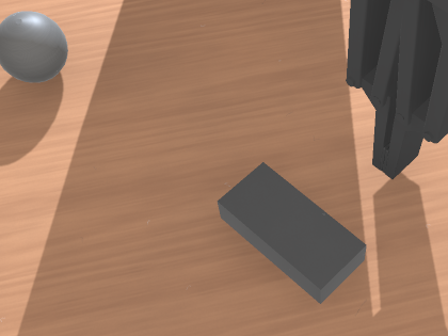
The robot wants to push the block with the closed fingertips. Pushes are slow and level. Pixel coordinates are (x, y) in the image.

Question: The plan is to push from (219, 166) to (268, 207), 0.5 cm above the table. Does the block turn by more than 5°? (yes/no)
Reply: no
